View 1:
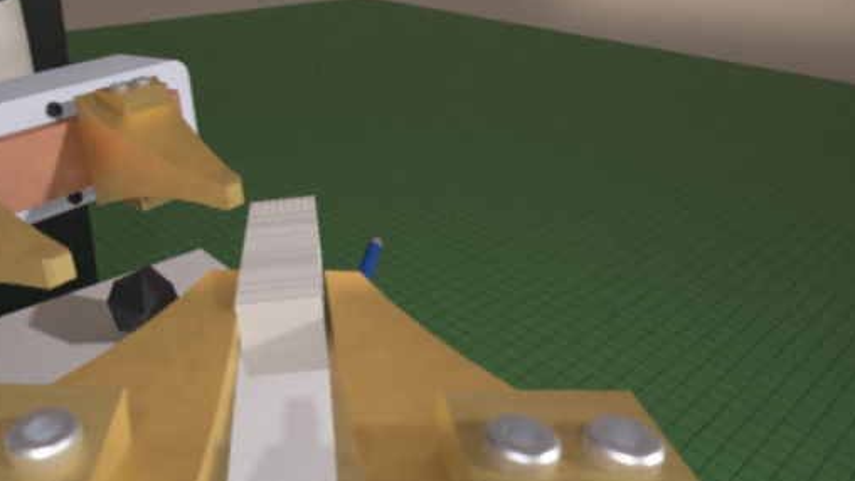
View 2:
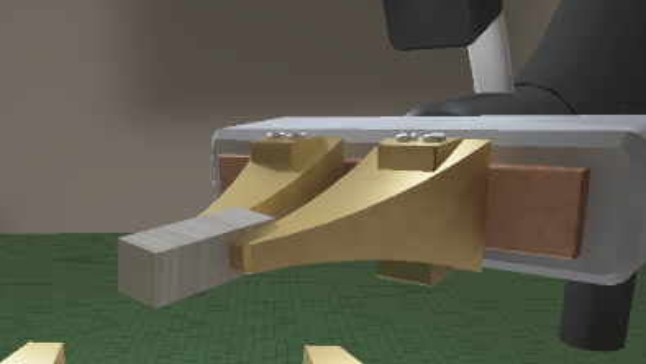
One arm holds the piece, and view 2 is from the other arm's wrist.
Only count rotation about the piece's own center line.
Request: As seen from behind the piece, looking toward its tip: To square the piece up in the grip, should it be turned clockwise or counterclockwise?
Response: Clockwise
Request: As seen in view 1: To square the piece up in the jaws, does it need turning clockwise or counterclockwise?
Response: Clockwise
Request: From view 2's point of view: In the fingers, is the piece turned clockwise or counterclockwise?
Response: Clockwise
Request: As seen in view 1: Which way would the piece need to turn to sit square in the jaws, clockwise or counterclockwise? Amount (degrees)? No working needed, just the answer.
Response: Clockwise, 7°
